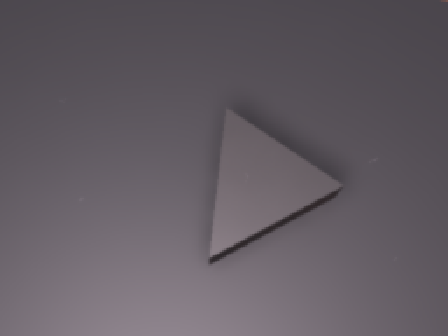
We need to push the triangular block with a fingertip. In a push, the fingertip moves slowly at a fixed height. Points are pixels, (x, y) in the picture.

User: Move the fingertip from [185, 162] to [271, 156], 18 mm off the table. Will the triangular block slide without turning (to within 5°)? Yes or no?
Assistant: No
